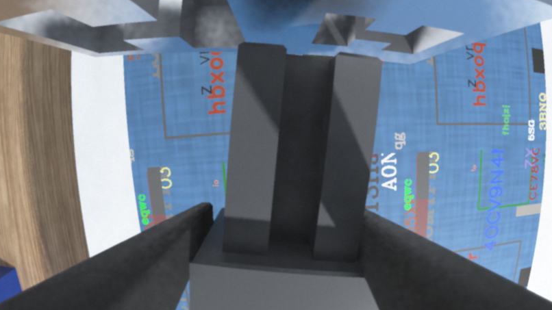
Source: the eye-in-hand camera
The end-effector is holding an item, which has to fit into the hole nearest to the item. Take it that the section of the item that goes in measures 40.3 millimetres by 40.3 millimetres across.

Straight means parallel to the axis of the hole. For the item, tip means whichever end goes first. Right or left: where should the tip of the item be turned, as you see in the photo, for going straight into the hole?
left
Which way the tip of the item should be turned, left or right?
It should be turned to the left.
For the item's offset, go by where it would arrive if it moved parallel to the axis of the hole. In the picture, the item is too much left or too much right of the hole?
Too much left
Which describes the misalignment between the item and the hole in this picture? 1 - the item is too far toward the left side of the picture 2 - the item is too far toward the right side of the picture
1
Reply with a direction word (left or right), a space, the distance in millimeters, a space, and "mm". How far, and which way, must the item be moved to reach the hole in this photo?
right 23.8 mm
